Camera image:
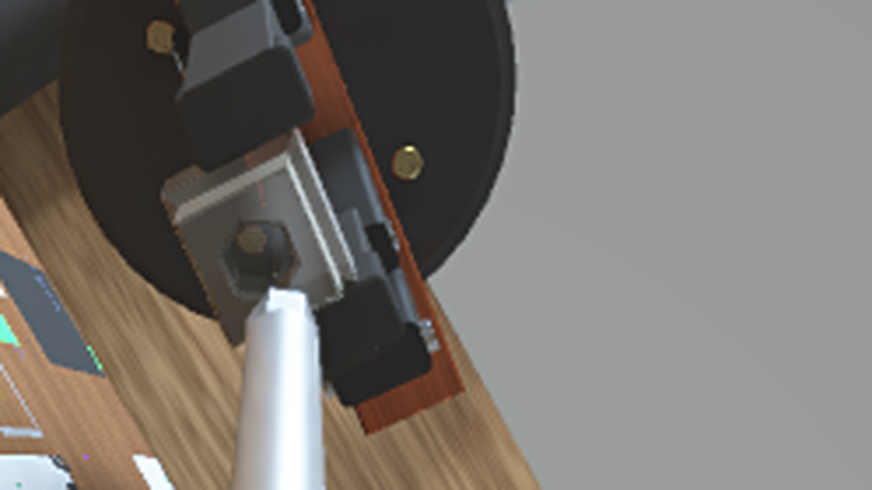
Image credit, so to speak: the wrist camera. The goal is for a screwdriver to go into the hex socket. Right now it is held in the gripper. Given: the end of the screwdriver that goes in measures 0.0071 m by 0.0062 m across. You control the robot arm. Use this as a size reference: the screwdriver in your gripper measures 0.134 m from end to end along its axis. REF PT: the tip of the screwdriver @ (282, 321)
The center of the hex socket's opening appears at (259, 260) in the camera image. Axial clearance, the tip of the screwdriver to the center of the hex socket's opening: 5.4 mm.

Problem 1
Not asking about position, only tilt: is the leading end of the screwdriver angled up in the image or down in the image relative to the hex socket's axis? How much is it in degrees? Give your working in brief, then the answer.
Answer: Leading end at (282, 321)
50 mm back along its center line: (277, 479)
If it were straight, that would be at (285, 476)
The difference has a component of 3.1 px down in the image
At about 12.91 px/mm, that's 3.1 / 12.91 = 0.2 mm
Its rear end leans asin(0.2 / 50) = 0° that way
Answer: 0 degrees
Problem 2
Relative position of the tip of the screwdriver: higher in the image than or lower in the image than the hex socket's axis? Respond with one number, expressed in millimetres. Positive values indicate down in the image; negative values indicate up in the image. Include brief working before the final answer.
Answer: Leading end at (282, 321), hex socket at (259, 260)
Gap along the axis ≈ 5.4 mm
Pushed straight in, it lands at (282, 309)
Its miss has a component of 48.5 px down in the image
Scale that way ≈ 10.05 px/mm
Offset = 48.5 / 10.05 = 4.8 mm
Answer: 4.8
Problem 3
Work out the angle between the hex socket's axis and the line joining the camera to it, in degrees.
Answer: 11
